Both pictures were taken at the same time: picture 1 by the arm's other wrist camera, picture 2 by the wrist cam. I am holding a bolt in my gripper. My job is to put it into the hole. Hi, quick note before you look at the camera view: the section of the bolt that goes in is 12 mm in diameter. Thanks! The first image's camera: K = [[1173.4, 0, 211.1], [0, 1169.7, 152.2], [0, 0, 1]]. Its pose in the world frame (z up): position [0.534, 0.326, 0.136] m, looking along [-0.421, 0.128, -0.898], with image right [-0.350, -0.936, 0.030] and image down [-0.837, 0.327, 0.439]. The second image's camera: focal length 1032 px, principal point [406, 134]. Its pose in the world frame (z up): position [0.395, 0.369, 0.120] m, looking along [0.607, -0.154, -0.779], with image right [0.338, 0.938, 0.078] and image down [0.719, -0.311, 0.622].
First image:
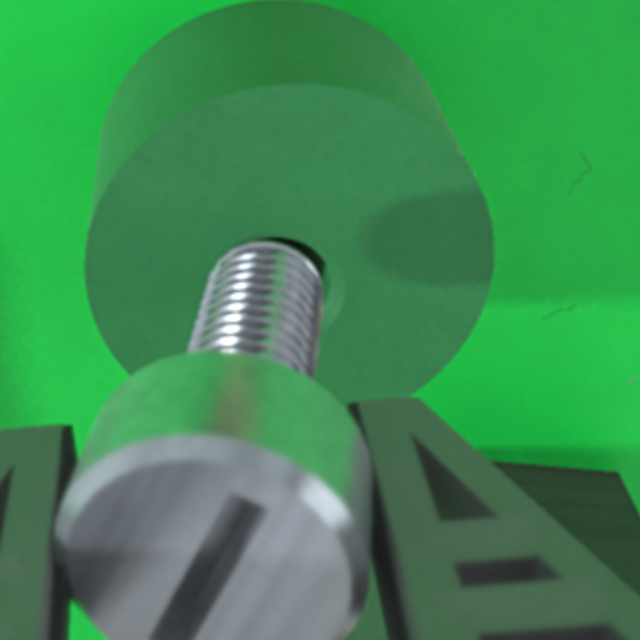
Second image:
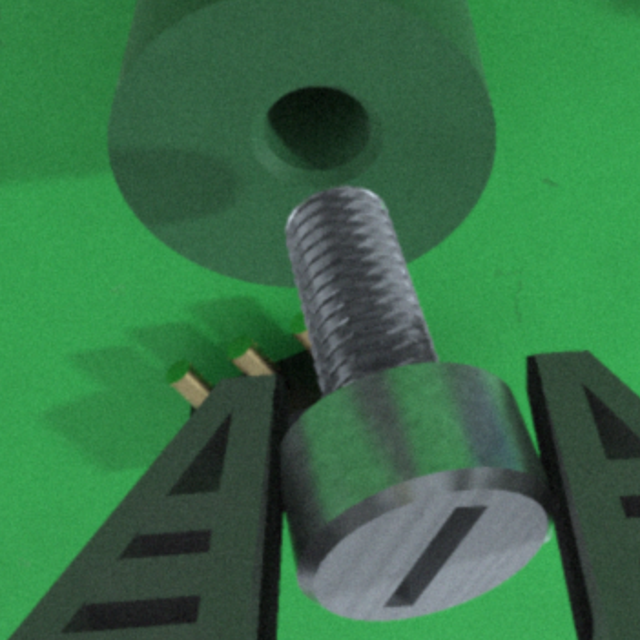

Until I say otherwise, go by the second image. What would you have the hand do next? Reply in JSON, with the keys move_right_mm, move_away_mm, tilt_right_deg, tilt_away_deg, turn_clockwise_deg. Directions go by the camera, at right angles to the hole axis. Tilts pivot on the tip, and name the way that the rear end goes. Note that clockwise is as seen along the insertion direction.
{"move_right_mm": -1.8, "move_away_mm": -5.6, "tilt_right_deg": -10, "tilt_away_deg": -2, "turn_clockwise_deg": 0}
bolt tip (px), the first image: [266, 289]
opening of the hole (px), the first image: [275, 292]
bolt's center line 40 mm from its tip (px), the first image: [207, 571]
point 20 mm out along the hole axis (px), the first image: [292, 406]
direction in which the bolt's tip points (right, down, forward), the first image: [0.15, -0.40, 0.91]
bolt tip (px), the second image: [335, 221]
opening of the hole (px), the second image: [317, 137]
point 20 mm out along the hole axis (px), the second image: [319, 262]
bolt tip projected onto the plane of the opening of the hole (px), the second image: [334, 173]
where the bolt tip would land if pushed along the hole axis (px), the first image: [261, 248]

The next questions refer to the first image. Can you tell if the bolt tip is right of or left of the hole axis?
left

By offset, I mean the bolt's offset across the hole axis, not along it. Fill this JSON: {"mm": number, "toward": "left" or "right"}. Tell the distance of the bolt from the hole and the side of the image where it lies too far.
{"mm": 1, "toward": "left"}

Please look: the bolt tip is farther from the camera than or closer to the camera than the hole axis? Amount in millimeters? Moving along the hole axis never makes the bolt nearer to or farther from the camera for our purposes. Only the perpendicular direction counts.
closer, 6 mm

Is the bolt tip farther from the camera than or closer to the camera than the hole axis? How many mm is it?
closer, 6 mm
